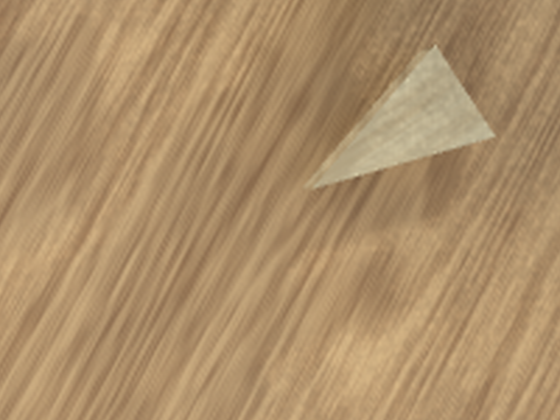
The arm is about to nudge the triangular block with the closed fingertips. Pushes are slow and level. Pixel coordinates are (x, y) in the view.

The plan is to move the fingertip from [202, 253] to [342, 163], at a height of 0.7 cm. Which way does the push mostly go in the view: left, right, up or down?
right

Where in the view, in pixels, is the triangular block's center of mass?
[405, 124]

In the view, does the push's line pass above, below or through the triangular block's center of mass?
Through it

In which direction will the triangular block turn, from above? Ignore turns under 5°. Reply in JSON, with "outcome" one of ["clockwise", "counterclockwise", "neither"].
{"outcome": "neither"}
